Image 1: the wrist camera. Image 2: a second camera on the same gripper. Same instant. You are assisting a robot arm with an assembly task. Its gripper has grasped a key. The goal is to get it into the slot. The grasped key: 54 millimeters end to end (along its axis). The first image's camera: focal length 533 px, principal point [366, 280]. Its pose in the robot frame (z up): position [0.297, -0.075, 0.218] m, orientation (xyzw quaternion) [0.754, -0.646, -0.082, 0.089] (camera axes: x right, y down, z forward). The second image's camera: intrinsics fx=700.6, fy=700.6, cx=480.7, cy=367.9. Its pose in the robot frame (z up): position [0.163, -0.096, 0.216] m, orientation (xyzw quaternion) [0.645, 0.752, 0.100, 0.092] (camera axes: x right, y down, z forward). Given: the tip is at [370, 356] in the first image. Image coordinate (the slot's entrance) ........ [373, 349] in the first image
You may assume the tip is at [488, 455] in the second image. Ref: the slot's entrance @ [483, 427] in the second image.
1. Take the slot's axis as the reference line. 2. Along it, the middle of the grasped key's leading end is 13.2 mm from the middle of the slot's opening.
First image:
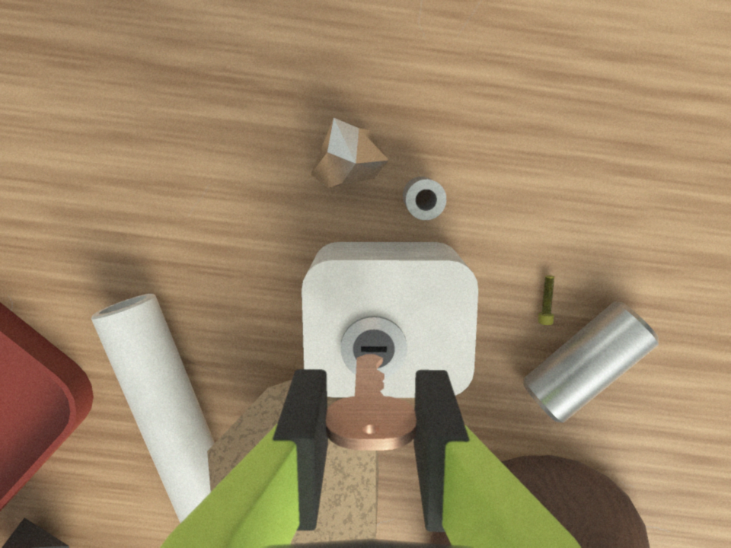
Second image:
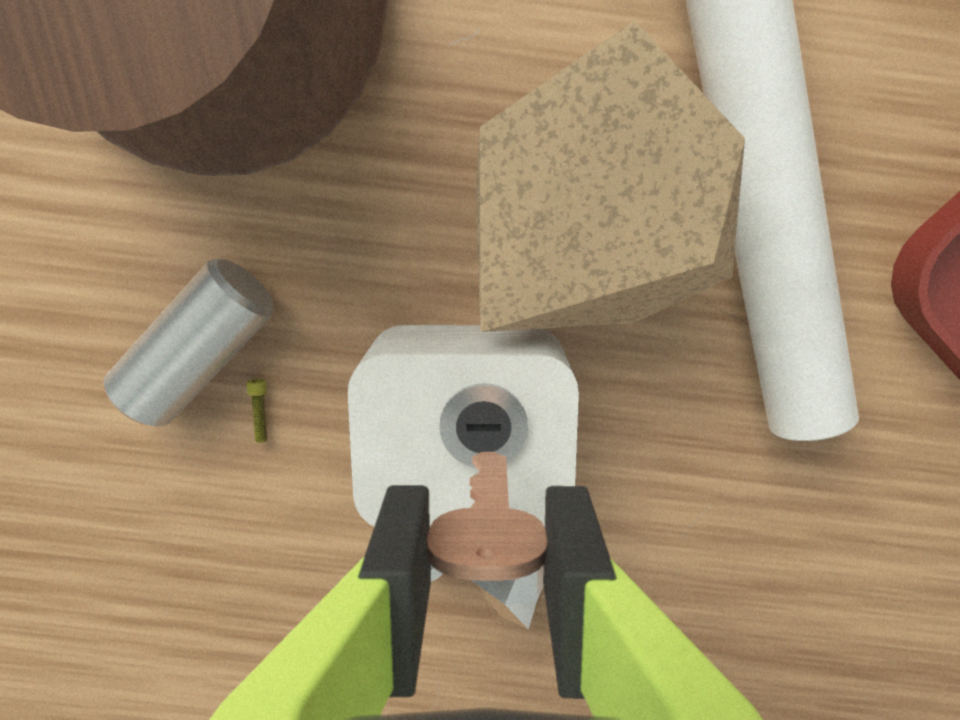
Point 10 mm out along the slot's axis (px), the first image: [374, 360]
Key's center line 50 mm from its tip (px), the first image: [371, 435]
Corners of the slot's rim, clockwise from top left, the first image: [360, 346], [387, 346], [386, 352], [360, 352]
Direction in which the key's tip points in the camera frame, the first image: [0.00, -0.24, 0.97]
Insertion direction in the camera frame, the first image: [0.01, -0.24, 0.97]
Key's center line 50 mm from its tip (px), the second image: [486, 561]
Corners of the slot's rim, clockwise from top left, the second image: [466, 423], [501, 423], [501, 431], [466, 431]
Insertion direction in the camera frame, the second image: [0.01, -0.27, 0.96]
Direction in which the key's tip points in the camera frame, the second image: [0.01, -0.27, 0.96]
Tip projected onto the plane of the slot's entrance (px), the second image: [488, 436]
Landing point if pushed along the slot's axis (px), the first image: [370, 342]
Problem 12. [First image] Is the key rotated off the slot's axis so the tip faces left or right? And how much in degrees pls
0°
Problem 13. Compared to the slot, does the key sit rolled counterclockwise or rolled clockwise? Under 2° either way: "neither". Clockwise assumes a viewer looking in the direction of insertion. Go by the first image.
neither
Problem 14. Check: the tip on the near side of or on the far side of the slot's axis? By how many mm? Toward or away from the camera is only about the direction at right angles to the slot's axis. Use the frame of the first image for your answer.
Near side, 2.4 mm
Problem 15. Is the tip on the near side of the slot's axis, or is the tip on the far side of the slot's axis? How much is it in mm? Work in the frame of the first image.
Near side, 2.4 mm
